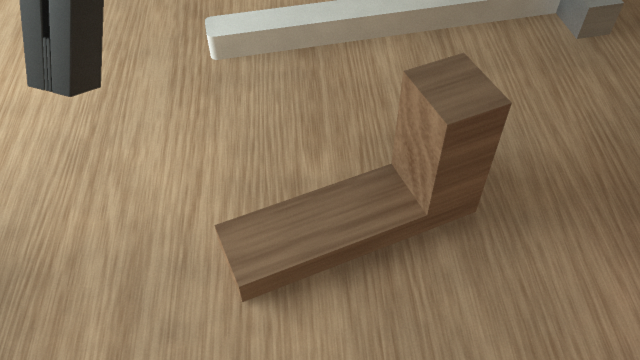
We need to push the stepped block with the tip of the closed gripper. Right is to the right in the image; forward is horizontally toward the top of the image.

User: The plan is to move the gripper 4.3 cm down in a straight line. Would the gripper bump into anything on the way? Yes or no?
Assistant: No
